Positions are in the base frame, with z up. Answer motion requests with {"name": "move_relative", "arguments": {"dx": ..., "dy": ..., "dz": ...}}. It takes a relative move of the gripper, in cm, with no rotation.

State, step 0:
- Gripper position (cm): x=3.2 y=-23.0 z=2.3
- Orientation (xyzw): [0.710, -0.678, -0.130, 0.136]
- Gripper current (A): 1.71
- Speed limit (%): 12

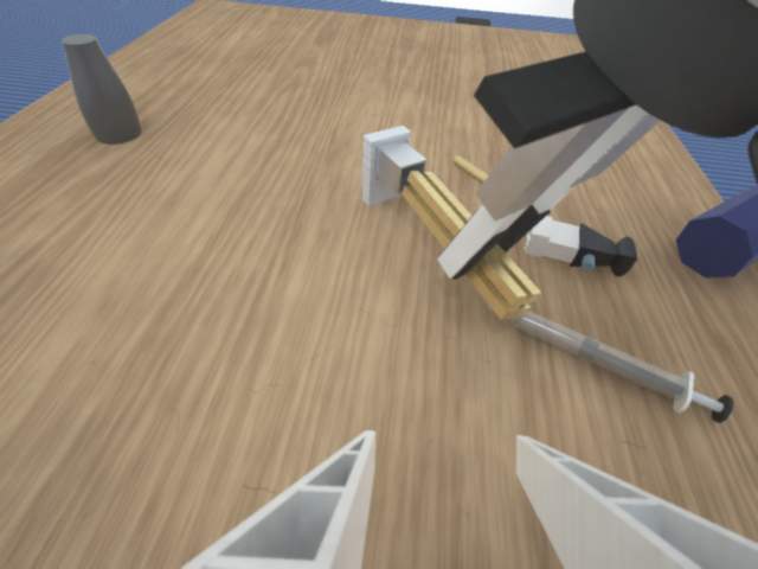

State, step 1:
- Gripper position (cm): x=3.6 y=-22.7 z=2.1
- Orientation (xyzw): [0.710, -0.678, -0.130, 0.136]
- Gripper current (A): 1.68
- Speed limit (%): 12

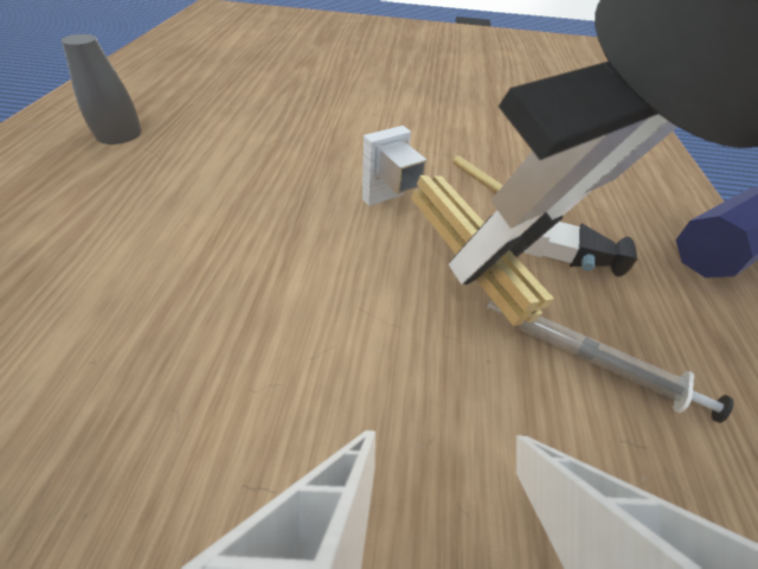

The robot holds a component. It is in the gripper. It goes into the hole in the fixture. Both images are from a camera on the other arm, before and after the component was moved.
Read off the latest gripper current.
1.68 A
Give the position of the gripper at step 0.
x=3.2 y=-23.0 z=2.3
